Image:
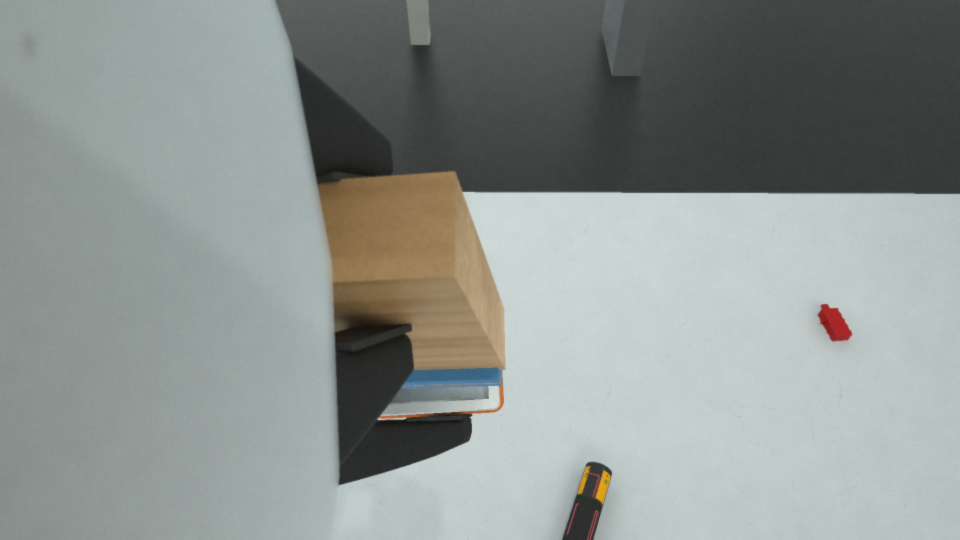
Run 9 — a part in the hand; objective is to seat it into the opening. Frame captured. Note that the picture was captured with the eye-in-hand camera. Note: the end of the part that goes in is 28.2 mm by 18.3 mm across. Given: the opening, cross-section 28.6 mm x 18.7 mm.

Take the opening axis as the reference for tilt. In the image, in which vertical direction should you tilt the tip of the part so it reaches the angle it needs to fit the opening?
Up
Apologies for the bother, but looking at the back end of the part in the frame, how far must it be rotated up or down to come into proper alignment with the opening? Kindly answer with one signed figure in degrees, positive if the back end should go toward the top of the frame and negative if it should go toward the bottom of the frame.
-10°
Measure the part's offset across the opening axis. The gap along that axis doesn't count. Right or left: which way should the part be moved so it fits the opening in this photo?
left
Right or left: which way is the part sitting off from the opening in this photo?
right
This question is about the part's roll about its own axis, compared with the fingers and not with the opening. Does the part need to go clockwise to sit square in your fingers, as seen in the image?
No
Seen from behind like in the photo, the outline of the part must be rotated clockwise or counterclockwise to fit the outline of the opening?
counterclockwise
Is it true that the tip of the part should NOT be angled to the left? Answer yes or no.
no
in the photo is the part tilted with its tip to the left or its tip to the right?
right
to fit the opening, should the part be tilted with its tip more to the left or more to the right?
left
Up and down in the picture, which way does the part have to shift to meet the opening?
Down
